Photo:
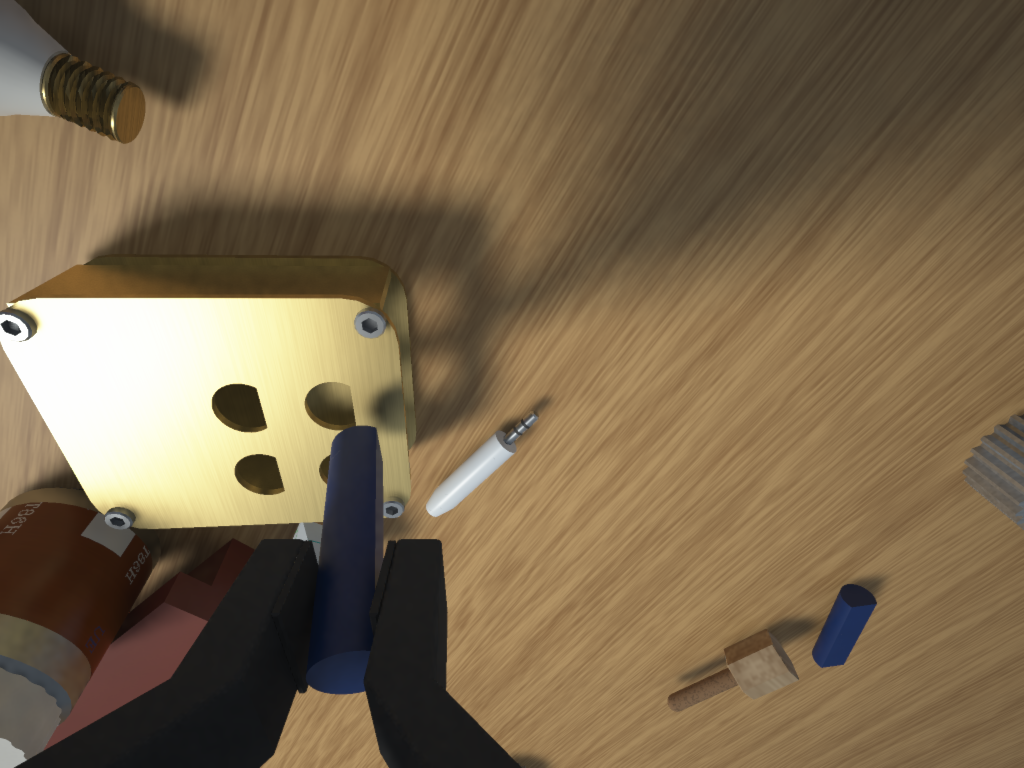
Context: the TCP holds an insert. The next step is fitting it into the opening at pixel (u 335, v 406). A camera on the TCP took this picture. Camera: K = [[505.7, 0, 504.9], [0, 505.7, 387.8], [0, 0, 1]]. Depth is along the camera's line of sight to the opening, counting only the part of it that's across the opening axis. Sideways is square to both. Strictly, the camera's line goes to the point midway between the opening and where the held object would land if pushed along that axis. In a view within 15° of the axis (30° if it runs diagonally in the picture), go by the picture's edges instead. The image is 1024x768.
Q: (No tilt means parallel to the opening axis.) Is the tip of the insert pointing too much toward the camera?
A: Yes
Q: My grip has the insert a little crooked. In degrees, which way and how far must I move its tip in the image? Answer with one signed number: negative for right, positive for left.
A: -7.0°
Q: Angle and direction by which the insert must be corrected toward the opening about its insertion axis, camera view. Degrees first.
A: 2.0° clockwise
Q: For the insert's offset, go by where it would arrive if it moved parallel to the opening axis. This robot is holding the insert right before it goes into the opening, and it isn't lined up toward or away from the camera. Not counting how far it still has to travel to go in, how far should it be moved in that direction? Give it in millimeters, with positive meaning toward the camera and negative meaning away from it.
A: +4 mm
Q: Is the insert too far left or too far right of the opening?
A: right
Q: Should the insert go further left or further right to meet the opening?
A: left
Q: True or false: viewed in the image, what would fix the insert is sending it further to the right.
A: False
